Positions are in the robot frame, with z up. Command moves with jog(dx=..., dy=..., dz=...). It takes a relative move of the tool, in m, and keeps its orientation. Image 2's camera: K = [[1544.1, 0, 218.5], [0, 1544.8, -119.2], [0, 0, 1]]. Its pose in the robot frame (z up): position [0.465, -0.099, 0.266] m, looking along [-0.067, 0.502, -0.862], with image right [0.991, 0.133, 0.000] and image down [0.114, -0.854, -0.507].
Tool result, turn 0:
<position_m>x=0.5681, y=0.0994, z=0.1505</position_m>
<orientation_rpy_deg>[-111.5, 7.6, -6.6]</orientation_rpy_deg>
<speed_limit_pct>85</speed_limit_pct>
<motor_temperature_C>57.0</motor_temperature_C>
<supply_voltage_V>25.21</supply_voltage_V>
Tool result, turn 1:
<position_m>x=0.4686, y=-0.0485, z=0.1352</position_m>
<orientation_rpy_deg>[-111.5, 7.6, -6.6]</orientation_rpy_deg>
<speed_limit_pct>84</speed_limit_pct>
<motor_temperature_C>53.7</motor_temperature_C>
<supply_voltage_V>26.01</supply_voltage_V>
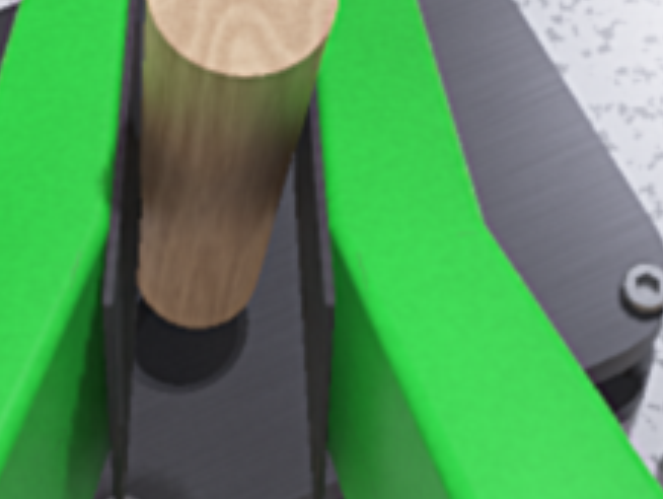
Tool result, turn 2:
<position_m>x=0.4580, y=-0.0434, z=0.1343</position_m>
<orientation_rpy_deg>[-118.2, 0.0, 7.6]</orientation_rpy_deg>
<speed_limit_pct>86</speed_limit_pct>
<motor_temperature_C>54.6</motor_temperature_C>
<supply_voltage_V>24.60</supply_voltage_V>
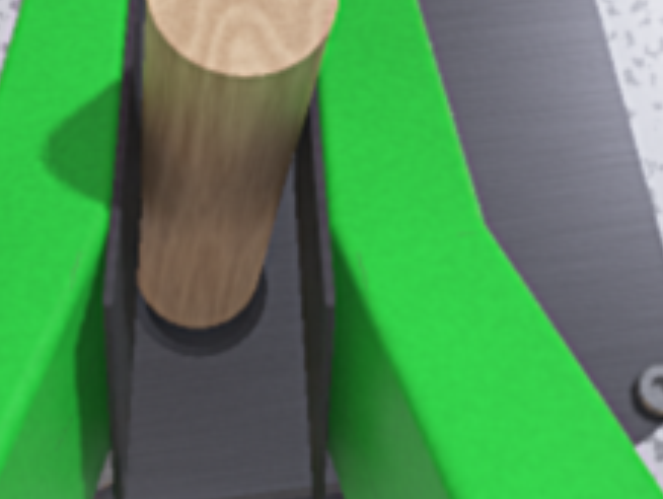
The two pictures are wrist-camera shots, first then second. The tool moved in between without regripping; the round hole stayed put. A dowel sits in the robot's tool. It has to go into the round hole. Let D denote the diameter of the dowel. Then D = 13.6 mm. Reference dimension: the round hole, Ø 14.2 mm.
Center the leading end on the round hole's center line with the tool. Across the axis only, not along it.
jog(dx=-0.0008, dy=0.0049, dz=0.0000)

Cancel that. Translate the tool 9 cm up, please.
jog(dx=0.0000, dy=0.0000, dz=0.0900)

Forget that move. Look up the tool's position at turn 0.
x=0.5681, y=0.0994, z=0.1505

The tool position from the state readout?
x=0.4580, y=-0.0434, z=0.1343
